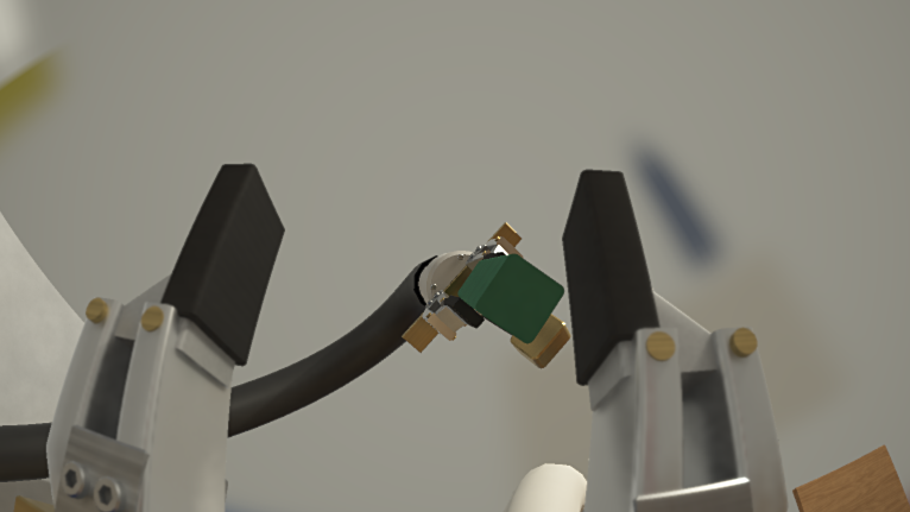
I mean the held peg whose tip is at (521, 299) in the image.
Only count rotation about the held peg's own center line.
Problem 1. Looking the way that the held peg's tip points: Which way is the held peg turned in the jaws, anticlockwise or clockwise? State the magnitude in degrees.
clockwise, 8.0°
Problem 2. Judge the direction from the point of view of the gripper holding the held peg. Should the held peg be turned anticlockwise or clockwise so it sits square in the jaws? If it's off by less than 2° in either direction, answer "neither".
anticlockwise
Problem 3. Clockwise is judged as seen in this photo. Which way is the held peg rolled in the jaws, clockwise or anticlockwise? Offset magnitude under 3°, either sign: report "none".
anticlockwise
